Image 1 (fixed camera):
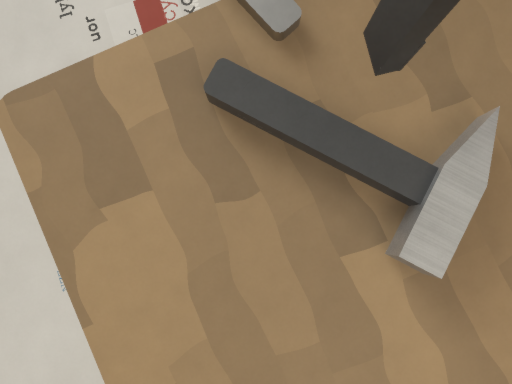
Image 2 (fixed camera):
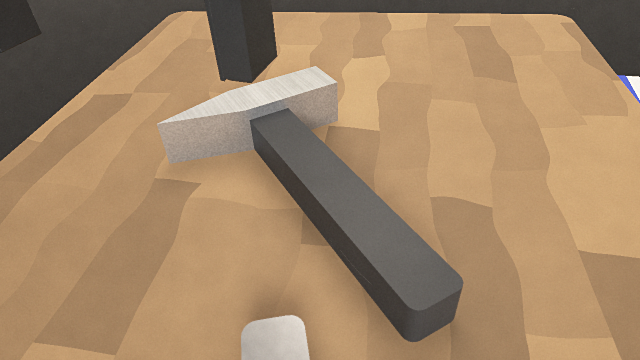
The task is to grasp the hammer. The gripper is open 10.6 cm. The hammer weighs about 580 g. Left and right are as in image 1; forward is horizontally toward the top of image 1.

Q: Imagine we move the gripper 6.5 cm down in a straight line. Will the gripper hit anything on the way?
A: No
